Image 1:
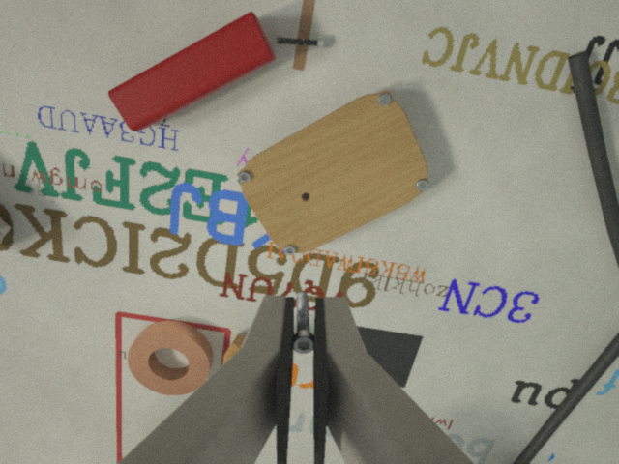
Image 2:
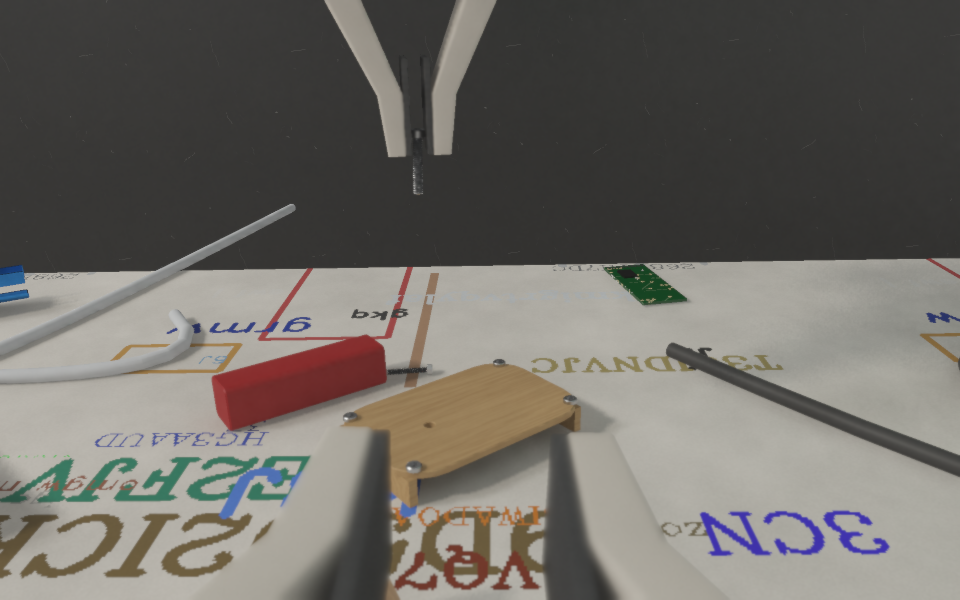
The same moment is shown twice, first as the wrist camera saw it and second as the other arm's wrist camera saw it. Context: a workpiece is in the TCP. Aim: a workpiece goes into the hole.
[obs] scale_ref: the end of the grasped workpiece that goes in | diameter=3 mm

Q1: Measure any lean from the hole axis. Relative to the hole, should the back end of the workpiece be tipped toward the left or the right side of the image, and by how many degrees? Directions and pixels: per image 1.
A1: Toward the left side, 2.1 degrees
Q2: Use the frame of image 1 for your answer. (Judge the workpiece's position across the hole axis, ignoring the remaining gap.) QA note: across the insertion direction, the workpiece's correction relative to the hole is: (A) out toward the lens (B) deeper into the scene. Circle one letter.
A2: A
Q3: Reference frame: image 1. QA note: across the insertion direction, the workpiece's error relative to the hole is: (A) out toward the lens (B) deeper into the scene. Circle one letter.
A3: B
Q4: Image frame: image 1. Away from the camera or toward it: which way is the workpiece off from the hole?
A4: away
